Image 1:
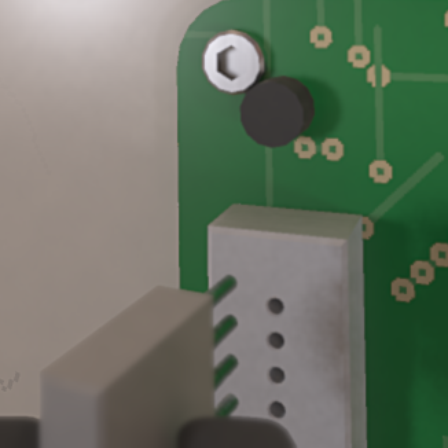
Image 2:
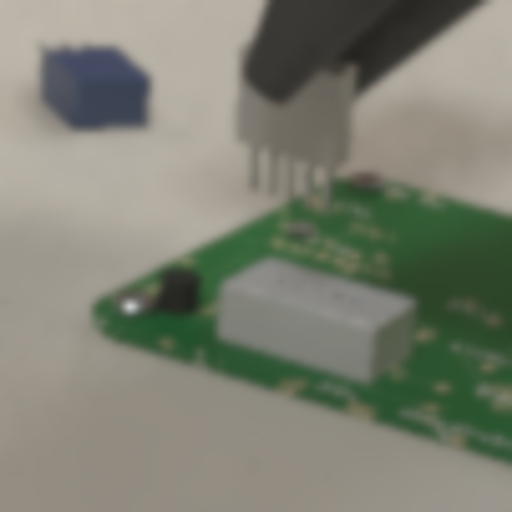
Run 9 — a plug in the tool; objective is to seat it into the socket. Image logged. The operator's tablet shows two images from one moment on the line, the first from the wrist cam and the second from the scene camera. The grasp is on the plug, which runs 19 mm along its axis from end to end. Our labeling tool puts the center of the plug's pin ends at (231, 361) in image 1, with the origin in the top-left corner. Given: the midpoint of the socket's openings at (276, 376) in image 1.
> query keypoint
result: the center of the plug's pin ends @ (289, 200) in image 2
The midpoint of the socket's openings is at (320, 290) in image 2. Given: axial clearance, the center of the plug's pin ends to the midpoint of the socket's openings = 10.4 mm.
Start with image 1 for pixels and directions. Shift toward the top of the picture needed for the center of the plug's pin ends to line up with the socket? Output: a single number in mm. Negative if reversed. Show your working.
Tip at (231, 361), socket at (276, 376)
Gap along the axis ≈ 10.4 mm
Pushed straight in, it lands at (270, 305)
Its miss has a component of 69.5 px toward the top of the picture
Scale that way ≈ 13.58 px/mm
Offset = 69.5 / 13.58 = 5.1 mm
Answer: -5.1
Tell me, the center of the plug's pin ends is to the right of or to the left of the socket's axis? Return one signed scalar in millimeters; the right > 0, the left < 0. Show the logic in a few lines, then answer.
Tip at (231, 361), socket at (276, 376)
Gap along the axis ≈ 10.4 mm
Pushed straight in, it lands at (270, 305)
Its miss has a component of 5.7 px to the left
Scale that way ≈ 13.22 px/mm
Offset = 5.7 / 13.22 = 0.4 mm
Answer: -0.4
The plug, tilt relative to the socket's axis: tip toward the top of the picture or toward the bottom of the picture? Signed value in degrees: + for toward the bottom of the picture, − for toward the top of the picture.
-1
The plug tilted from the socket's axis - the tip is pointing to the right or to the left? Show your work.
Tip at (231, 361)
10 mm back along its center line: (160, 437)
If it were straight, that would be at (178, 436)
The difference has a component of 18.5 px to the left
At about 17.53 px/mm, that's 18.5 / 17.53 = 1.1 mm
Its tail end leans asin(1.1 / 10) = 6° that way, so its tip points to the right
Answer: Right
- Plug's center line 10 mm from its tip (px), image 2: (293, 125)
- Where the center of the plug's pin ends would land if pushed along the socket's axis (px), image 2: (281, 280)
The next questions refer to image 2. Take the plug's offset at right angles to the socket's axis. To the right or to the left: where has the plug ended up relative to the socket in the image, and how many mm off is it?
To the left, 4.7 mm
